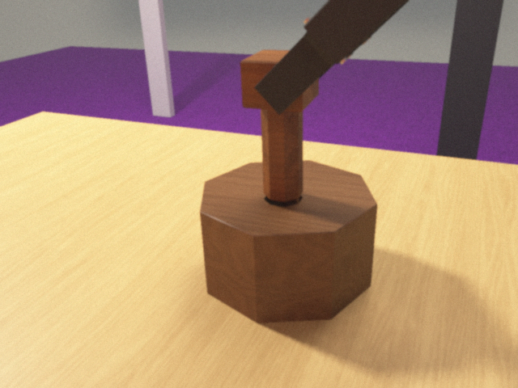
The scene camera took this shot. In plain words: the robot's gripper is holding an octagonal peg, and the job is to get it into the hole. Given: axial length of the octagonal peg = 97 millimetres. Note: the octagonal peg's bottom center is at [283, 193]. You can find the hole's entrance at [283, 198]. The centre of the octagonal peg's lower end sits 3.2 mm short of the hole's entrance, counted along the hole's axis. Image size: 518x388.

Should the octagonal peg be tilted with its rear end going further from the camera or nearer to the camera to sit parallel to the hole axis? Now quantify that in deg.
further, 1°

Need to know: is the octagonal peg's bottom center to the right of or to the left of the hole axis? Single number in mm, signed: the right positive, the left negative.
0.0

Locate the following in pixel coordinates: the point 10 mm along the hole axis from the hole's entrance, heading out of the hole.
[283, 185]

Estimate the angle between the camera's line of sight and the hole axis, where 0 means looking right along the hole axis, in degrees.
64°

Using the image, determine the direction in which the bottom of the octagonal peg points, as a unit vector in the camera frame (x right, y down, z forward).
[0.04, 0.90, 0.44]

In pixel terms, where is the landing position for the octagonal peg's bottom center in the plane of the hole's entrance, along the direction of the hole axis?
[283, 198]
